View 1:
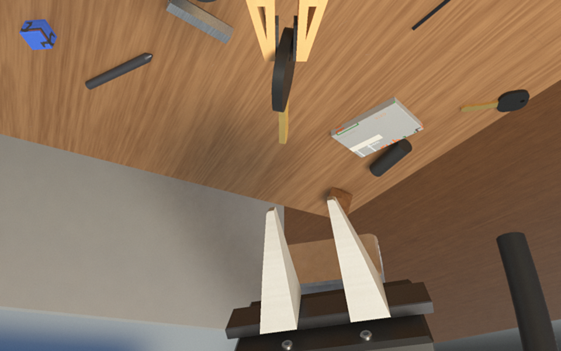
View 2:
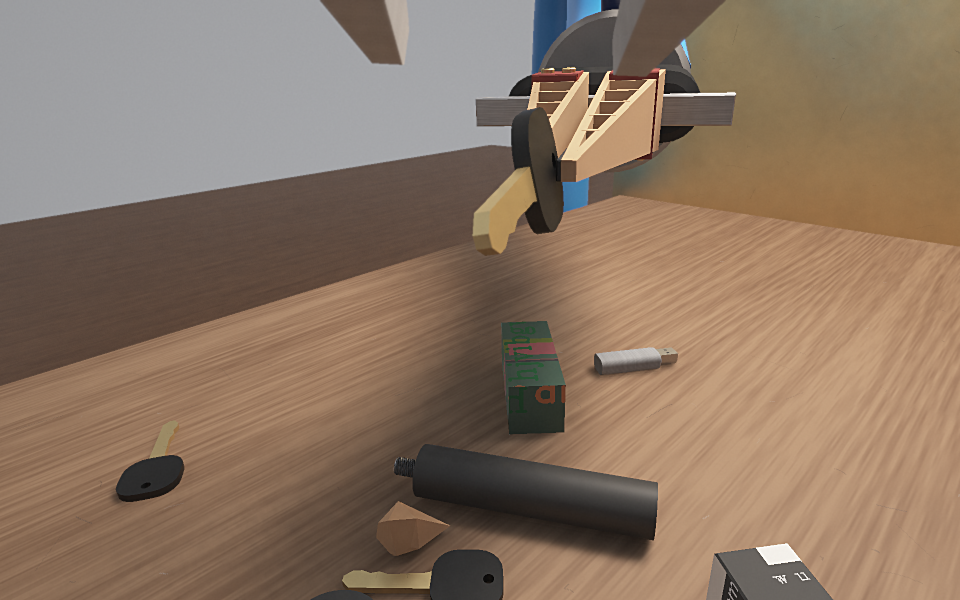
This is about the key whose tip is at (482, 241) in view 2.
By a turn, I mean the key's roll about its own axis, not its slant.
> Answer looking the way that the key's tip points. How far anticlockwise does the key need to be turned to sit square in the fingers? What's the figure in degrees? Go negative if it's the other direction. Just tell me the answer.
+12
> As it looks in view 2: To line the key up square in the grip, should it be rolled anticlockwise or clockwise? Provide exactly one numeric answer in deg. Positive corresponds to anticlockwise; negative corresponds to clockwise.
-12
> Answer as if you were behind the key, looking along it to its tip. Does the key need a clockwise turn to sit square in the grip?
No
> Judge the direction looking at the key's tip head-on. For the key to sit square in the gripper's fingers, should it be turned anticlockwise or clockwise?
Clockwise
